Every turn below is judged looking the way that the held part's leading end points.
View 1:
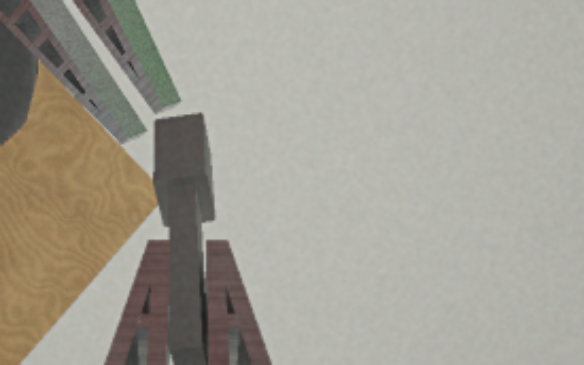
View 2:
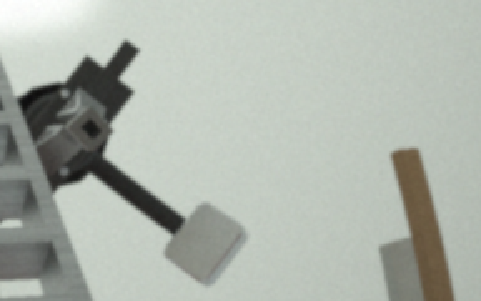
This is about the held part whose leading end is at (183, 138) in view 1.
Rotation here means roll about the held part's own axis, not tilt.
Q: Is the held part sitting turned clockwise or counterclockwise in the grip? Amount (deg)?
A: Counterclockwise, 9°
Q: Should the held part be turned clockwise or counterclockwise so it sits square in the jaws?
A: Clockwise
